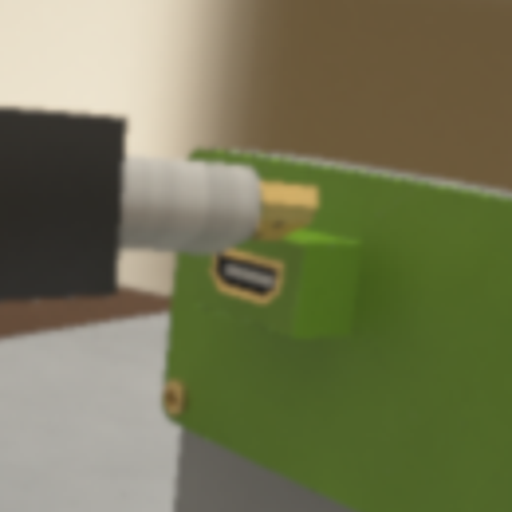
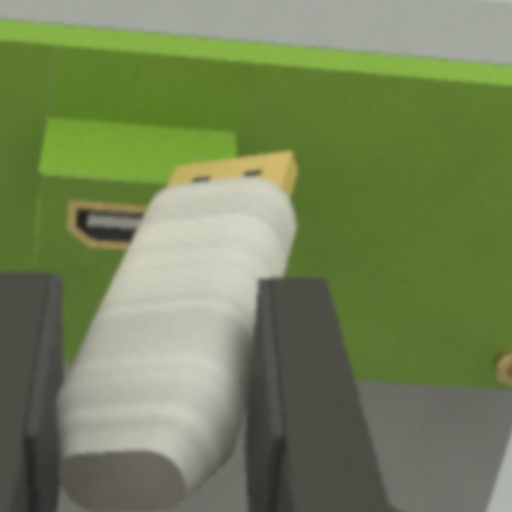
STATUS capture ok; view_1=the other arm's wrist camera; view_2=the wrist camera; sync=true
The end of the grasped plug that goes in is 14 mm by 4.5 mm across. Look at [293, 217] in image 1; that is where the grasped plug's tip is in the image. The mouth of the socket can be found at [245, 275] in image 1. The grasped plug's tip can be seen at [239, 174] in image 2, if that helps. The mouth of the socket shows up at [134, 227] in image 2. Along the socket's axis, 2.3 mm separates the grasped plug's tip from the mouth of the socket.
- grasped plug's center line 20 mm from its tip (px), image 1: [159, 206]
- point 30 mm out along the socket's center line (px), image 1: [73, 279]
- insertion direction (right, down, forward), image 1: [0.71, -0.11, 0.69]
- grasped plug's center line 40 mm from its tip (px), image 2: [147, 414]
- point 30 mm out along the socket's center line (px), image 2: [125, 411]
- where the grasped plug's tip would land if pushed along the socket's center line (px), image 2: [238, 163]
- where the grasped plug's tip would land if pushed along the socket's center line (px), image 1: [305, 217]
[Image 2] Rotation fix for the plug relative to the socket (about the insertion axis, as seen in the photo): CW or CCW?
CW
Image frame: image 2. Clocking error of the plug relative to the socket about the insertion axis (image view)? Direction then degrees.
CCW 22 deg
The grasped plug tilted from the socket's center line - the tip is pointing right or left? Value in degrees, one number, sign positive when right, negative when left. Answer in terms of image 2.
14
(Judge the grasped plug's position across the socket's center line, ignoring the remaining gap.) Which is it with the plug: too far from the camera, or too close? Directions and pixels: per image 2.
Too close to the camera, 9.1 mm.
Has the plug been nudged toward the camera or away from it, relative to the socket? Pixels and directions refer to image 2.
Toward it
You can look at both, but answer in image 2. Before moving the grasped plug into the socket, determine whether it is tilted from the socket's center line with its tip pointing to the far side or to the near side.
far side
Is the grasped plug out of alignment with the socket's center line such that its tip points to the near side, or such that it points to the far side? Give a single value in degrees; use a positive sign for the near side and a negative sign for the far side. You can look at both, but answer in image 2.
-2
